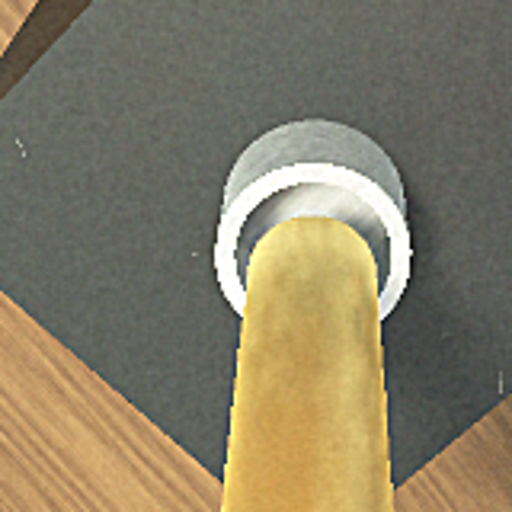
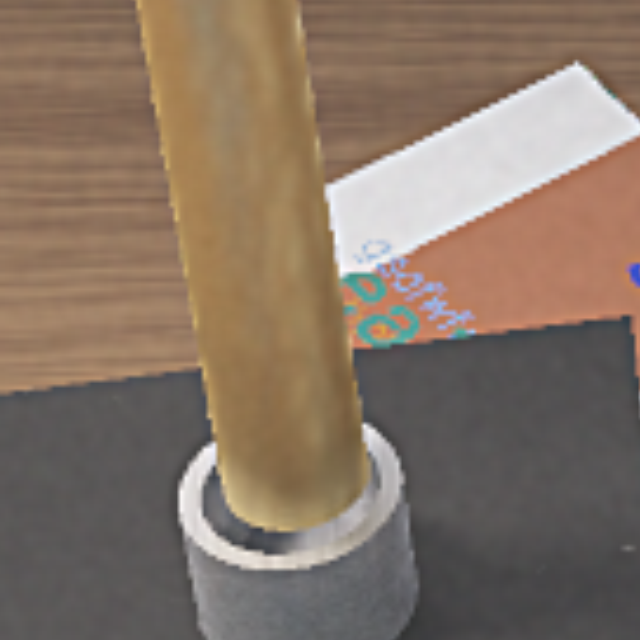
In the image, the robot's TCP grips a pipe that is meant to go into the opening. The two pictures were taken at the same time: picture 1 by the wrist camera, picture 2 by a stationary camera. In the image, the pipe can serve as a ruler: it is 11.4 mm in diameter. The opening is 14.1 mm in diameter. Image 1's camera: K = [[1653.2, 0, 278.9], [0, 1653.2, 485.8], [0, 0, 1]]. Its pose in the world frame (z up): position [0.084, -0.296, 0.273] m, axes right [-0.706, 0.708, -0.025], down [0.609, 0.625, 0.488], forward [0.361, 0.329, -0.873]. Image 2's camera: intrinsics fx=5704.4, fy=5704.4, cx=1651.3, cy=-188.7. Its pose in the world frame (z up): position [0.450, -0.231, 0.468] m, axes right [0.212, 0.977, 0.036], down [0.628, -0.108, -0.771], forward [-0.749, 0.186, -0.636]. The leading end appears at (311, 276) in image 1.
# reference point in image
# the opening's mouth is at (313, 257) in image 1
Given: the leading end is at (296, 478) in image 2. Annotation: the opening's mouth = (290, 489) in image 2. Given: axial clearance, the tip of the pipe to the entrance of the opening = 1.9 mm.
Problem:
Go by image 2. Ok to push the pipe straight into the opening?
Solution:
Yes. It's lined up and straight, so guide it straight in.
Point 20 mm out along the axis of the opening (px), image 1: (311, 351)
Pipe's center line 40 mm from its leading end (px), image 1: (307, 501)
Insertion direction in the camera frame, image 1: [0.02, -0.49, 0.87]
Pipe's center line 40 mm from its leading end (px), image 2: (234, 104)
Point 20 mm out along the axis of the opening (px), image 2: (260, 308)
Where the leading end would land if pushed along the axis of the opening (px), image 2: (299, 495)
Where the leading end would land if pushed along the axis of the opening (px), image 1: (312, 268)
